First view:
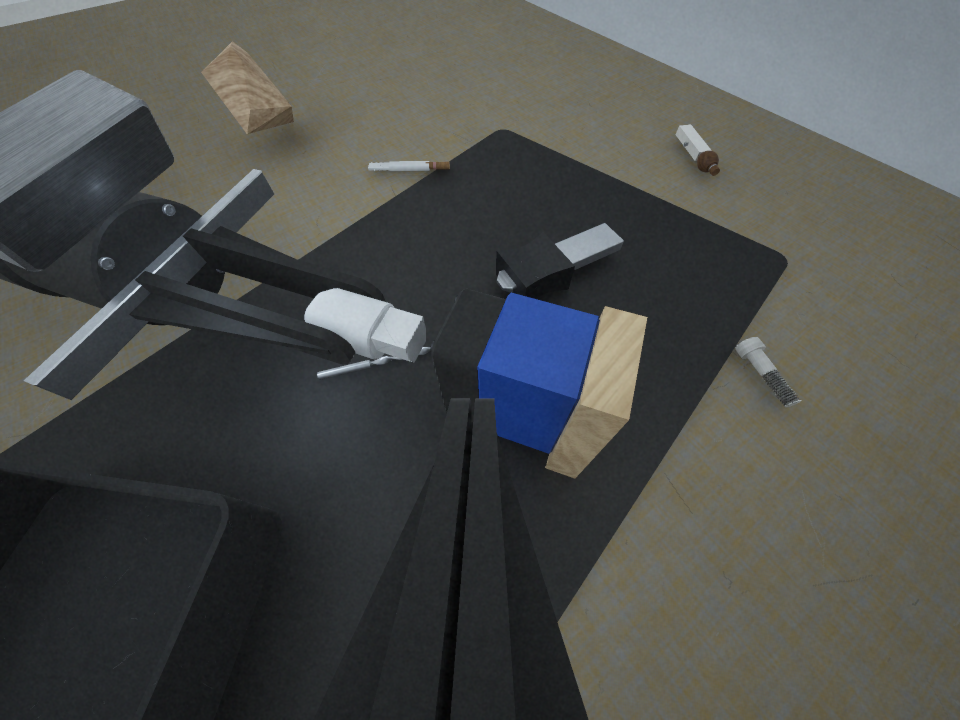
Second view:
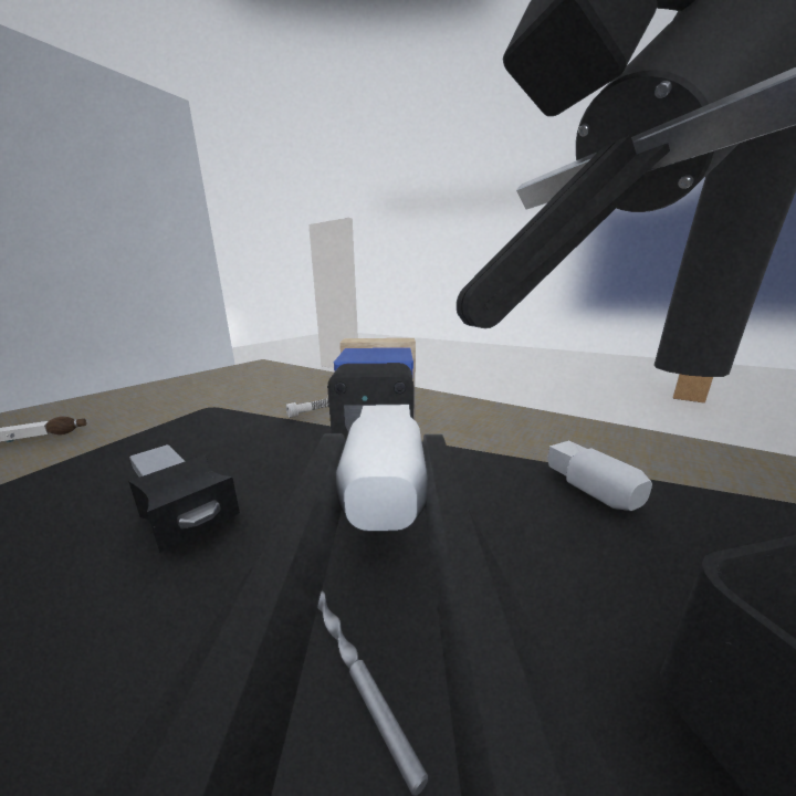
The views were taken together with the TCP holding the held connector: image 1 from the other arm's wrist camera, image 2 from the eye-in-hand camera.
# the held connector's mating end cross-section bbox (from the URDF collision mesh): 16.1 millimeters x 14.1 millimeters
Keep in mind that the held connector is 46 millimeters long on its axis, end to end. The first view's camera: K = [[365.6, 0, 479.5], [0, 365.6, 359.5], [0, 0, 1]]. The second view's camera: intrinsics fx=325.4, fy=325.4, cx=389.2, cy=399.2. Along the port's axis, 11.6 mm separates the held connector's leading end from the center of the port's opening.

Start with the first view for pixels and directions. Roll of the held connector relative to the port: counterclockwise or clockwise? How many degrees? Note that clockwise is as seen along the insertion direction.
counterclockwise, 1°

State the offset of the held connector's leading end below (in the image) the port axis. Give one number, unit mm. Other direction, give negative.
5.4

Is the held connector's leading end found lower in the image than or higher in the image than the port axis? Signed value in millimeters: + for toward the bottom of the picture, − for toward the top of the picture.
5.4
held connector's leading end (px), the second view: [386, 423]
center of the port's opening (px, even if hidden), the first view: [453, 339]
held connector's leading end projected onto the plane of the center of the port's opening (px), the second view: [387, 411]

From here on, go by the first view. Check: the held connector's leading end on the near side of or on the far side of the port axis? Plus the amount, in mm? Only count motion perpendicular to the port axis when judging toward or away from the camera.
near side, 8.2 mm

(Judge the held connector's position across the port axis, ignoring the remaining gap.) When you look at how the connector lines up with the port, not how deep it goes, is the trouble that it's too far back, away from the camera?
No

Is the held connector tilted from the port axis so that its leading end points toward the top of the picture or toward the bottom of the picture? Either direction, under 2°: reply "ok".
ok
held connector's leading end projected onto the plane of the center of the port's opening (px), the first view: [444, 350]
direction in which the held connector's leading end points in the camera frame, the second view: [0.02, -0.33, 0.94]
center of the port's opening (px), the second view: [366, 422]
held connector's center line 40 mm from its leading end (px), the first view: [331, 316]
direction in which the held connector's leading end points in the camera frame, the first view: [0.94, 0.29, -0.19]
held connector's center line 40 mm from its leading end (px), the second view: [381, 488]
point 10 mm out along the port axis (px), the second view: [363, 433]
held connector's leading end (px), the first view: [417, 342]

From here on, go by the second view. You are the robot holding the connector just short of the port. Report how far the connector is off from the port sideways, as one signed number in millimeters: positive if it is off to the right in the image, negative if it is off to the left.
+7.8 mm

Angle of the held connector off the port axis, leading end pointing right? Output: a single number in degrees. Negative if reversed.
0
